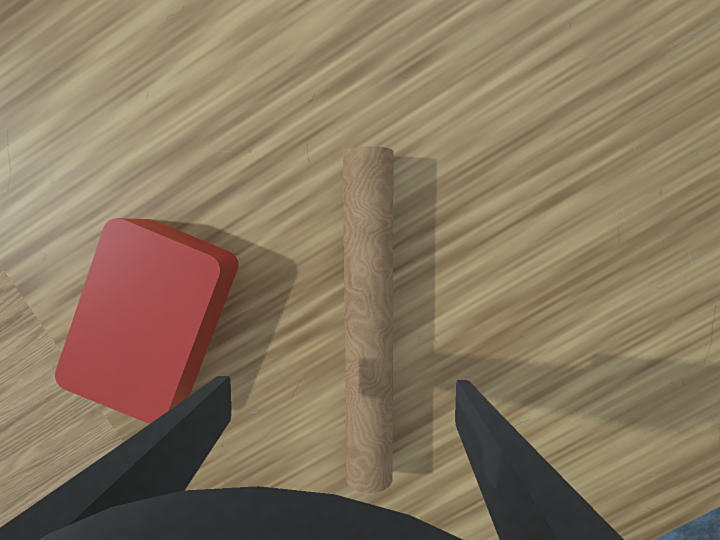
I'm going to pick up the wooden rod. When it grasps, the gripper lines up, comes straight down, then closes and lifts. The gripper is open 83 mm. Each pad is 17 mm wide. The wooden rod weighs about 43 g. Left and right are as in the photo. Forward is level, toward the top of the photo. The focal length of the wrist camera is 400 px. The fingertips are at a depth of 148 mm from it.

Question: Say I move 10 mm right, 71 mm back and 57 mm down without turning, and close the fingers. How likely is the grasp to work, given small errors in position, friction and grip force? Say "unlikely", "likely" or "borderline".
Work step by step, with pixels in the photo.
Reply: Open fingertips: [292, 478] and [448, 482]
Their height above the table: 5 mm
Way in: clear.
The fingers overlap it by 18 mm from their tips.
Width at the pads: 23 mm
Once gripped, the pads press on it head-on.
Weight: about 43 g
Center of mass: [368, 322], 81 mm horizontally from the middle of where it's gripped
The pads can hold that.
Answer: likely
